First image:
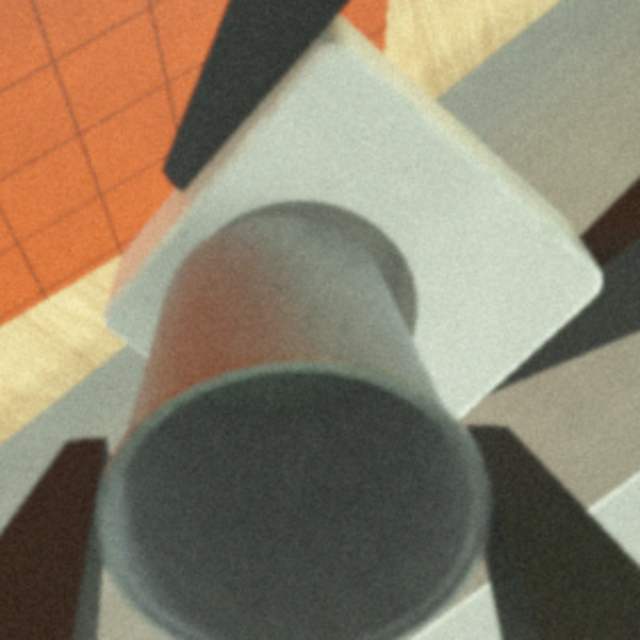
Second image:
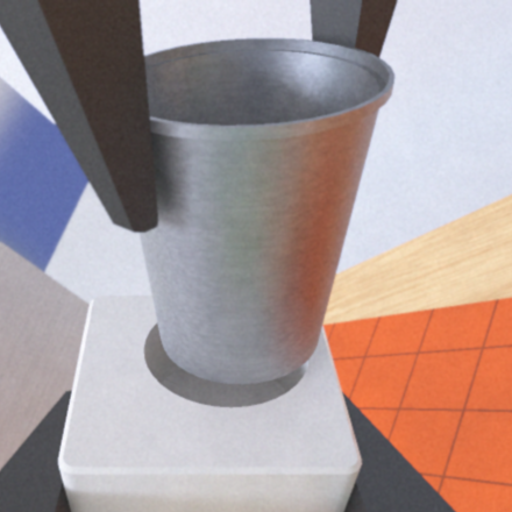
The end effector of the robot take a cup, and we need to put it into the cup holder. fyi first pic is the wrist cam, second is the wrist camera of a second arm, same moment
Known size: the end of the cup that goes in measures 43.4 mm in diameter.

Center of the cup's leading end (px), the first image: (275, 323)
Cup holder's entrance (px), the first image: (297, 315)
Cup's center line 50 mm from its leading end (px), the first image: (289, 480)
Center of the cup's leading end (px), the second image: (238, 330)
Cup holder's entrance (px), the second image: (226, 348)
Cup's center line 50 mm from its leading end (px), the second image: (243, 141)
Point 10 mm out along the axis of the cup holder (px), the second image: (228, 319)
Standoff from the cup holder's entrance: 4.4 mm
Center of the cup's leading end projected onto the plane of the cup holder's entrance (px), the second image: (237, 342)
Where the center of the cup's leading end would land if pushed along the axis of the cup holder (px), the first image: (275, 313)

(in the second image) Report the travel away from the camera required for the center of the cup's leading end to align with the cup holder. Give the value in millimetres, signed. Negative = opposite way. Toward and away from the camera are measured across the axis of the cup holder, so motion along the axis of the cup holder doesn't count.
-2.9

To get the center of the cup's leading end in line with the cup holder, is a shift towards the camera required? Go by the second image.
Yes

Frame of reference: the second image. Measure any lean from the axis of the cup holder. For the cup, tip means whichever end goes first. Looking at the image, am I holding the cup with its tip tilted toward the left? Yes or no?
No

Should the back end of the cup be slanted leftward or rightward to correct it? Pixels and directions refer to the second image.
It should be slanted rightward.

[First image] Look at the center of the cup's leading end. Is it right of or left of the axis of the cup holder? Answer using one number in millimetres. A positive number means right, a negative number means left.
-4.3

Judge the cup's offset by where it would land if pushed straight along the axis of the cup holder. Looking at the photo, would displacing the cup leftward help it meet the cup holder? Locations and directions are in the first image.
No

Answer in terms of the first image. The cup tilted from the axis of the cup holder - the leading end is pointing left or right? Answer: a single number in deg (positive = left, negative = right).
2.3

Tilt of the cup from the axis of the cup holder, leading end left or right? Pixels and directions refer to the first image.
Left
